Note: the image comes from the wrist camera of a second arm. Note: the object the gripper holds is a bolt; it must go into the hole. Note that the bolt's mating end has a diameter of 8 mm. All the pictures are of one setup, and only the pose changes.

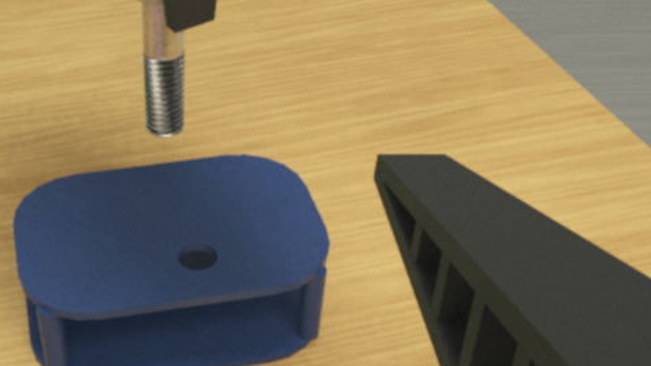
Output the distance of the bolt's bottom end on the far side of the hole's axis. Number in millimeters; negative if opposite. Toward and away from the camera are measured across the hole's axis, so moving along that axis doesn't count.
11
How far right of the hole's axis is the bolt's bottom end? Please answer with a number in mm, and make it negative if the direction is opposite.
-6
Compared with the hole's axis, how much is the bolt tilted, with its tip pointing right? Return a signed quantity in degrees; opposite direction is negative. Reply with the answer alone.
-1
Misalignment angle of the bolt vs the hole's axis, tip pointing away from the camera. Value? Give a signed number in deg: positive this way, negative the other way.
1
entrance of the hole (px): [197, 256]
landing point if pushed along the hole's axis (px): [167, 222]
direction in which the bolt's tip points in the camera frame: [0.03, 0.70, 0.71]

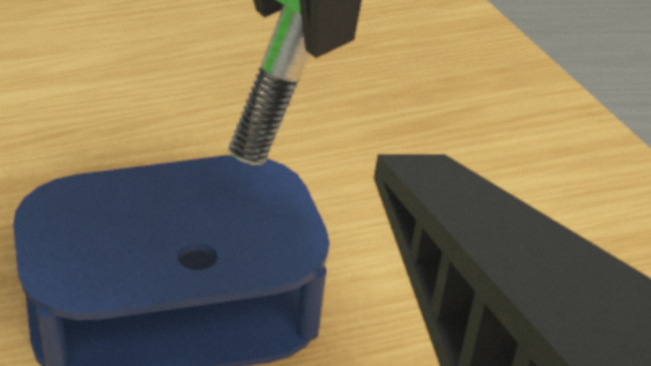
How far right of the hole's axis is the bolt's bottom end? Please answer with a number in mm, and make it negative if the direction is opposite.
9
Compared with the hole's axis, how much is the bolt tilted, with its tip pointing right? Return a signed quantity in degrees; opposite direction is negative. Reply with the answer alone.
-19
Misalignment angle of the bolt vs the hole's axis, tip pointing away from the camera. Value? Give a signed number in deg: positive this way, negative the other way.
-11
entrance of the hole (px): [197, 256]
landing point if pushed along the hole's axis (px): [242, 256]
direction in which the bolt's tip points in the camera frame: [-0.29, 0.79, 0.54]

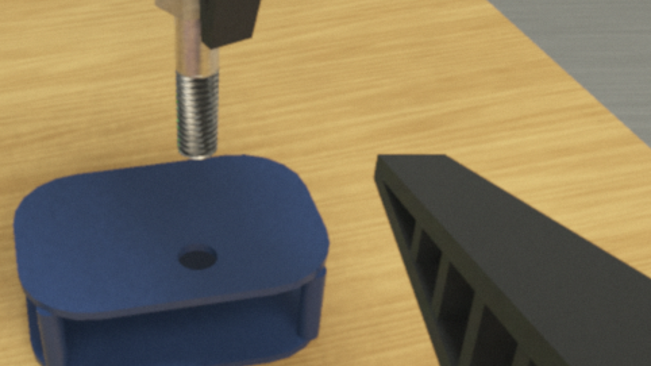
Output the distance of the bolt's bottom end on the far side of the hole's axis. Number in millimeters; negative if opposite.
0
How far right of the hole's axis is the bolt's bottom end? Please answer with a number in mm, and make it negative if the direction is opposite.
0
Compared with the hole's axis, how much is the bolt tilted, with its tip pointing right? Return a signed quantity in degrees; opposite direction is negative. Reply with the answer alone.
0
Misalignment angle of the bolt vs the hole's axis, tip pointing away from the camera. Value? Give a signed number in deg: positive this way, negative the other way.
0
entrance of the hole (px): [197, 256]
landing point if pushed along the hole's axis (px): [197, 256]
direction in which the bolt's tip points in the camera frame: [0.04, 0.72, 0.70]

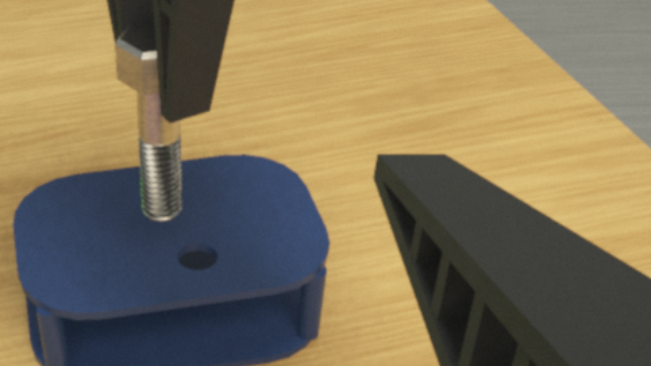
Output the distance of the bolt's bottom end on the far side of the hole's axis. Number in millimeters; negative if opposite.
-3
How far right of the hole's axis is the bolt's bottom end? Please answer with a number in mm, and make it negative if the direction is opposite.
-7
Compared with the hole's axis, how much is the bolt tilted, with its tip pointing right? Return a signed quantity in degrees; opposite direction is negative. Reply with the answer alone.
0
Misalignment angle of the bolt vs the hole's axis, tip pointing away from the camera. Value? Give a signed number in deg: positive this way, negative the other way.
0
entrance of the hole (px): [197, 256]
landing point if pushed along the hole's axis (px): [163, 268]
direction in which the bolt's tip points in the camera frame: [0.04, 0.72, 0.69]
